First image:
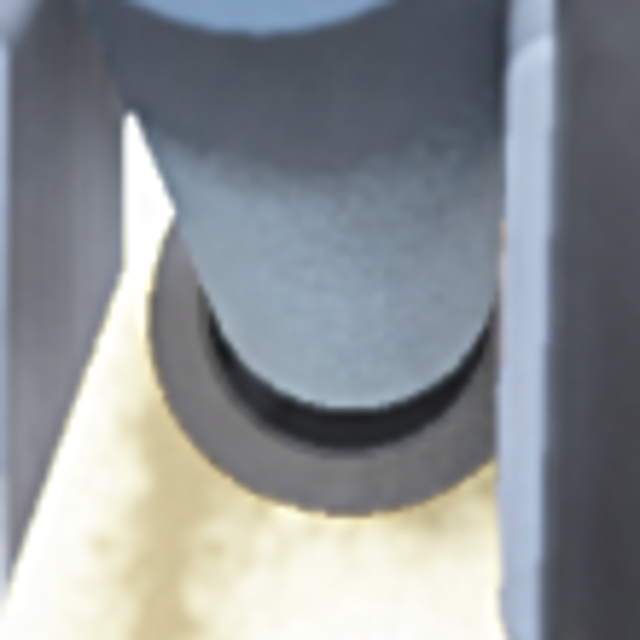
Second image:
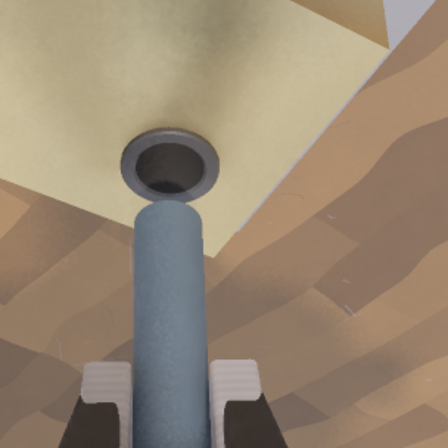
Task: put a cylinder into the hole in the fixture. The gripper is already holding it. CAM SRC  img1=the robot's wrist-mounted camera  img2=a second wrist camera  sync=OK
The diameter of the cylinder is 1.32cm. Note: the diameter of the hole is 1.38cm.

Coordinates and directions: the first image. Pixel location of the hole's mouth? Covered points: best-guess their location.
x=350, y=307

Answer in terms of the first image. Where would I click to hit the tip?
x=352, y=261

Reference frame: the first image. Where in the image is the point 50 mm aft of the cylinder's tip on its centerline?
x=306, y=16

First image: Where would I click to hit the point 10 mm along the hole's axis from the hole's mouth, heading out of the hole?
x=351, y=275

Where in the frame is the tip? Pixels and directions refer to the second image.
x=168, y=224

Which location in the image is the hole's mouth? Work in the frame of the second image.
x=169, y=170

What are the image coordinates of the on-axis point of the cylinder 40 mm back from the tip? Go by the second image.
x=171, y=398

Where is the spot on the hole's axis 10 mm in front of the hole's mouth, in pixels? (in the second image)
x=168, y=207

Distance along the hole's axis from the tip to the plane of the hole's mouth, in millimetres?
14.5 mm

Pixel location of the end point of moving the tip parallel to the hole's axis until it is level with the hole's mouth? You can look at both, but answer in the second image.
x=169, y=170

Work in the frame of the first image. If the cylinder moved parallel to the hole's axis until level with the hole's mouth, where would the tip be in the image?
x=349, y=309

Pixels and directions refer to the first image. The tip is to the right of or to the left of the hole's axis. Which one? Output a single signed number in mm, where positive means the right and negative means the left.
0.0

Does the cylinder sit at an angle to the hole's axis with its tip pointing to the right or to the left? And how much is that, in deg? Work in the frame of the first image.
Right, 2.3°

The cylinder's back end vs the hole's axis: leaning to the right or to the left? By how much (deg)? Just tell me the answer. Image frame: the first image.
Left, 2.3°

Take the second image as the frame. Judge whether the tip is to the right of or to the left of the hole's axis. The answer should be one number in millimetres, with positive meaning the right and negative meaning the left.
0.0
